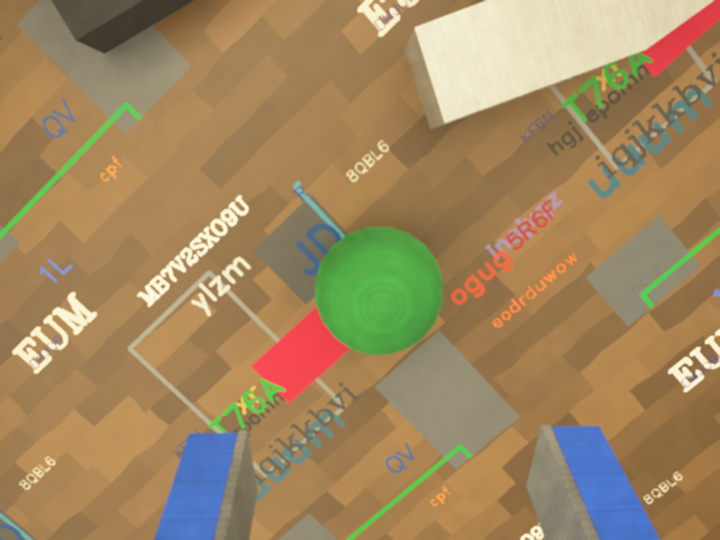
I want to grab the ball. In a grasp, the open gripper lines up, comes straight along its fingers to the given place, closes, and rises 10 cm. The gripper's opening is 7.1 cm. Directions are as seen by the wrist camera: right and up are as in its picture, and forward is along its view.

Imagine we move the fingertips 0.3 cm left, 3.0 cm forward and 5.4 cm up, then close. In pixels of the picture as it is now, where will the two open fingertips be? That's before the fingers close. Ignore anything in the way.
(263, 251) and (491, 248)

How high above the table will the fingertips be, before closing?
3.0 cm

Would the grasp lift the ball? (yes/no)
yes

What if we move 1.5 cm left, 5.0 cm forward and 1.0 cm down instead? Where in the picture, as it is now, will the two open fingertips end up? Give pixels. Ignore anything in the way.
(239, 436) and (443, 432)

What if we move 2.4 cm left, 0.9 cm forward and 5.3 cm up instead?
(170, 253) and (433, 250)
